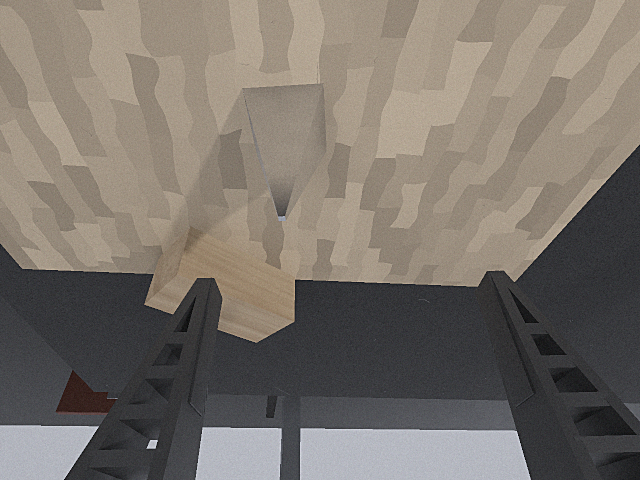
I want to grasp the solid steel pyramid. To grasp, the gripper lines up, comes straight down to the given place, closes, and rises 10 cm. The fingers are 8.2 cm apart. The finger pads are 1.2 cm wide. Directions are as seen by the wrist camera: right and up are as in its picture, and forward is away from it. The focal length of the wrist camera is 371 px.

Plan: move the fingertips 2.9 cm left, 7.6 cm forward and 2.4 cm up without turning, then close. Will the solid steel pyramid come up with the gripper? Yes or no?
No

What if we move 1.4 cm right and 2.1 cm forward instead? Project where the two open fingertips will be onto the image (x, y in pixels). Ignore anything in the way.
[272, 280] and [494, 275]

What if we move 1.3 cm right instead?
[259, 288] and [520, 281]

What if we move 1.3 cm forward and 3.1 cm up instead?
[229, 195] and [463, 189]

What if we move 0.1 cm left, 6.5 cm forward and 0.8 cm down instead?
[253, 286] and [420, 282]

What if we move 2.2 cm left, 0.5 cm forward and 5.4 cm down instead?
[154, 451] and [406, 444]

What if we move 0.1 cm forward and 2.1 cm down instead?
[219, 354] and [478, 347]

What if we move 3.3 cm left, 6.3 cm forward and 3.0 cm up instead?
[185, 208] and [355, 204]

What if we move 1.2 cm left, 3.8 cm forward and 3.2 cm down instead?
[214, 354] and [411, 349]
